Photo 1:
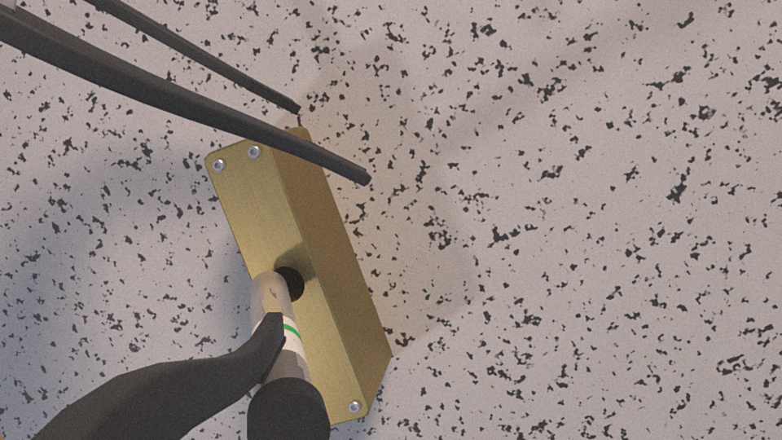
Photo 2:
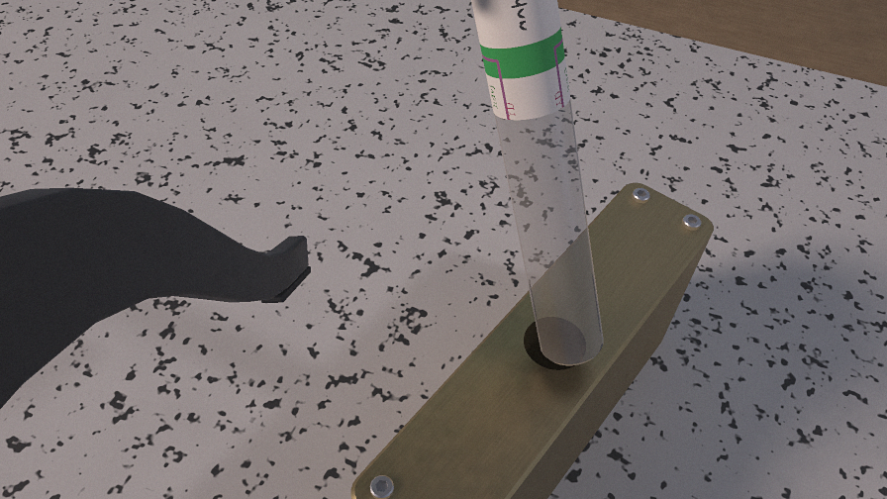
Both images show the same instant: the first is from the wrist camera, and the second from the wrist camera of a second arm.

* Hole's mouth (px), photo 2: (554, 342)
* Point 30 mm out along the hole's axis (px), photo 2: (577, 257)
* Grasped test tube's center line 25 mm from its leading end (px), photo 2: (555, 249)
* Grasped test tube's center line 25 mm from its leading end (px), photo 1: (271, 307)
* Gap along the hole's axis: 5.4 mm
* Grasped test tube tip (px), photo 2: (572, 346)
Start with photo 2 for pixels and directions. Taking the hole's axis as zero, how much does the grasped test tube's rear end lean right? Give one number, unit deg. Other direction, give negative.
-19
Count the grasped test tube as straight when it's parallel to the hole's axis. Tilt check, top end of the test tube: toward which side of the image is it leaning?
Left
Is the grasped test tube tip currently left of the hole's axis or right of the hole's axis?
Right
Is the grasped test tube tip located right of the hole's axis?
Yes
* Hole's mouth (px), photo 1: (286, 284)
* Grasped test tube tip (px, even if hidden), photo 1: (268, 288)
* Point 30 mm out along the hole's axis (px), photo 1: (256, 312)
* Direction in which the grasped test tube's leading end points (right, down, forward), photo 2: [0.22, 0.82, 0.53]
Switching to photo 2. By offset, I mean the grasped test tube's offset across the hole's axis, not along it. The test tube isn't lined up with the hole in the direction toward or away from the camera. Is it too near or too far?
Too near
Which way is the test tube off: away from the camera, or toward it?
toward
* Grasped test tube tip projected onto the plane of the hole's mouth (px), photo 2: (568, 359)
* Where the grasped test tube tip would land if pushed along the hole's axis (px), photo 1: (273, 283)
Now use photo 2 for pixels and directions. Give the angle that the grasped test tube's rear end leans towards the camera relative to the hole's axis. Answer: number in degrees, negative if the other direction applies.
-12
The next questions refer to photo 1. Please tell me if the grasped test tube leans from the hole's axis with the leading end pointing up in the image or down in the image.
Down
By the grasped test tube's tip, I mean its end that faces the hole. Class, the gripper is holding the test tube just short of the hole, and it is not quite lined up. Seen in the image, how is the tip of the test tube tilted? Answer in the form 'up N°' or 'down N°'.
down 3°
